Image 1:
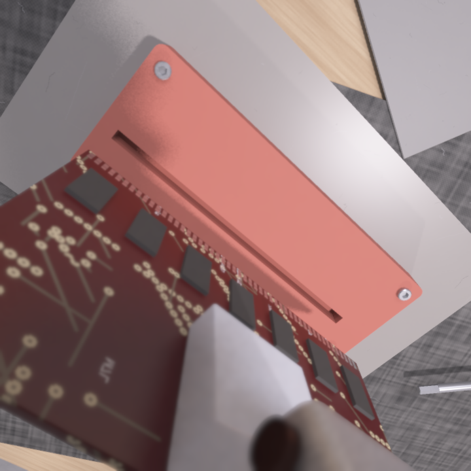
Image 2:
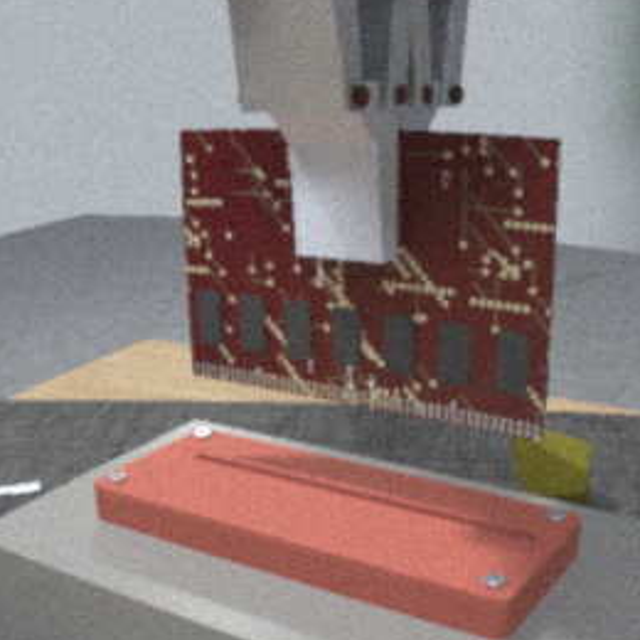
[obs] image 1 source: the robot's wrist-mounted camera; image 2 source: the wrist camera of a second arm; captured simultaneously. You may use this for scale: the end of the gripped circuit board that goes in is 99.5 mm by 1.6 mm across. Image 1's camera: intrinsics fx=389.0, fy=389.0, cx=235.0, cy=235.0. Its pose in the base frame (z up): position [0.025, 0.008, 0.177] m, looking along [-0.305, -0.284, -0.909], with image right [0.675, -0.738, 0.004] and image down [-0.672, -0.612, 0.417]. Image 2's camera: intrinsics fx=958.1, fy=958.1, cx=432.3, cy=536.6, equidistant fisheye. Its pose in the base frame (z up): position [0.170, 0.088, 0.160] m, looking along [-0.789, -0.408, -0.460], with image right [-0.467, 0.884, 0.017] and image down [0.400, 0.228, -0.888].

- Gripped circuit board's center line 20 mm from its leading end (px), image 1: (239,315)
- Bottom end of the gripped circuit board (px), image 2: (350,403)
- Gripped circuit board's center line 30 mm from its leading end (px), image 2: (349,281)

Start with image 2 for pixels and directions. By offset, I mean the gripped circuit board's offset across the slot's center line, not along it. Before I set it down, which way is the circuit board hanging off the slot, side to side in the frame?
Right
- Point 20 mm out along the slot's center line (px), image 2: (347,418)
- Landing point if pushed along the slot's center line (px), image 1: (237,235)
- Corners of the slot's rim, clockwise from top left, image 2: (194,458), (202,453), (535,534), (530,540)
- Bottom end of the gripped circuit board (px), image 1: (238,271)
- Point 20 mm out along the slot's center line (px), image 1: (240,266)
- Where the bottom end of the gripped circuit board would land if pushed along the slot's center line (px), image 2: (352,493)
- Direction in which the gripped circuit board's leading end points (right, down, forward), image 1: [0.00, -0.42, 0.91]
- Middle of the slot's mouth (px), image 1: (239,237)
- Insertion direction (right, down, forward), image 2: [-0.02, 0.89, 0.46]
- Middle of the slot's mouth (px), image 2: (349,492)
